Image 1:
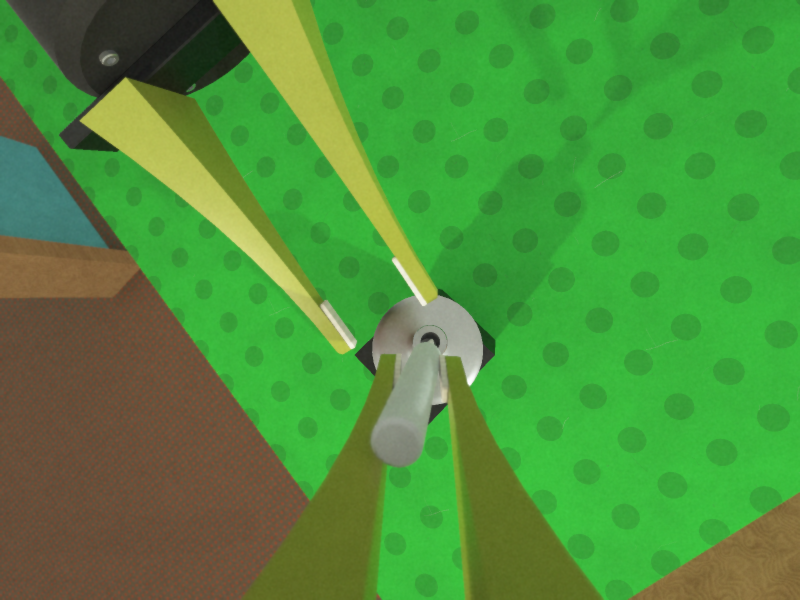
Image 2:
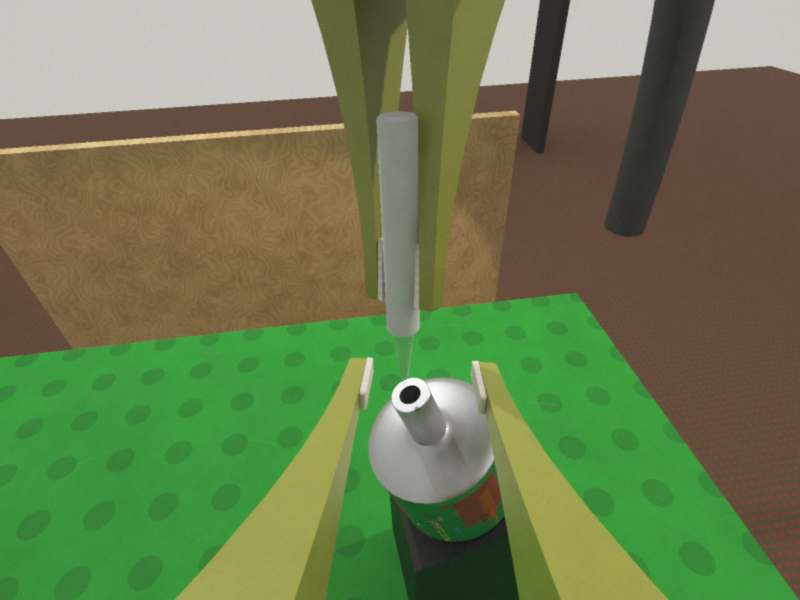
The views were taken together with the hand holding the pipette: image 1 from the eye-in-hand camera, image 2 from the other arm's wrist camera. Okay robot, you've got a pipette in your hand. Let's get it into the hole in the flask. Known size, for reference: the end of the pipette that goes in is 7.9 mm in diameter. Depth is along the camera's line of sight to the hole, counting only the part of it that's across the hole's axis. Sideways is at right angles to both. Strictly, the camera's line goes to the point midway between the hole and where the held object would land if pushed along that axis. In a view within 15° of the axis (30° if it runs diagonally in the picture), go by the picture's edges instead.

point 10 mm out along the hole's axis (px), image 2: (401, 379)
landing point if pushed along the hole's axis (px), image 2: (409, 393)
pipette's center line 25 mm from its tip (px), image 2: (403, 329)
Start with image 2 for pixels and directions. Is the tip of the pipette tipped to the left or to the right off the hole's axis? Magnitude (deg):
left, 20°
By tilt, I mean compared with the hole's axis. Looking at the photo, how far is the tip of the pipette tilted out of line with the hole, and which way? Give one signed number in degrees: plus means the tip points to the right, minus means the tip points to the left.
-20°
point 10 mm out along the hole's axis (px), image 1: (431, 339)
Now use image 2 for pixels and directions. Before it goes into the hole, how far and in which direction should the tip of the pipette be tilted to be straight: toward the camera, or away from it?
6° away from the camera
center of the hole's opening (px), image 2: (410, 394)
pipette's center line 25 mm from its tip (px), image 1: (426, 356)
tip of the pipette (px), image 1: (431, 340)
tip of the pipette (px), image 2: (404, 384)
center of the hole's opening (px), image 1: (430, 341)
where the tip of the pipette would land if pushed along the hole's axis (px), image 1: (430, 342)
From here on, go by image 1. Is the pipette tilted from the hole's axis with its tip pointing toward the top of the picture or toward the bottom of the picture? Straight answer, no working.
up
